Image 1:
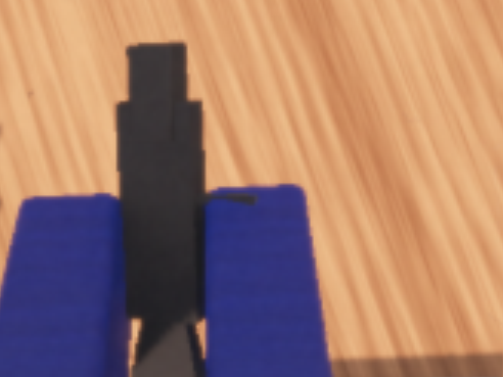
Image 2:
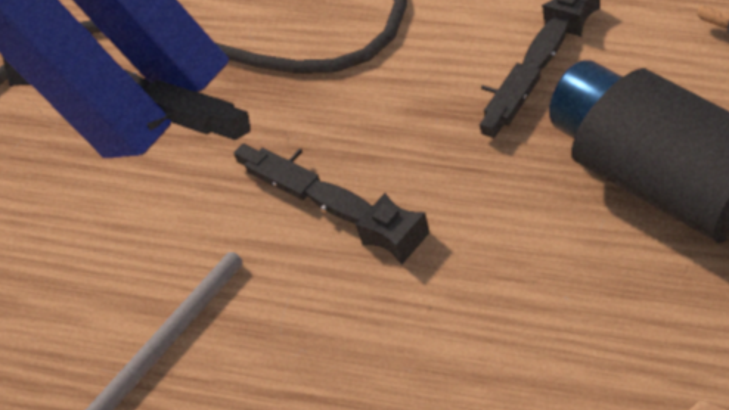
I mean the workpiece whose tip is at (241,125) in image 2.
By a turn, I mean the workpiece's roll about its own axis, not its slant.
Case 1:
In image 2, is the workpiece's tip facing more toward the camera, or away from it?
toward
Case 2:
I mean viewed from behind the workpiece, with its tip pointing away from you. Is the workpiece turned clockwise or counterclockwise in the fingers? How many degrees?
21° counterclockwise
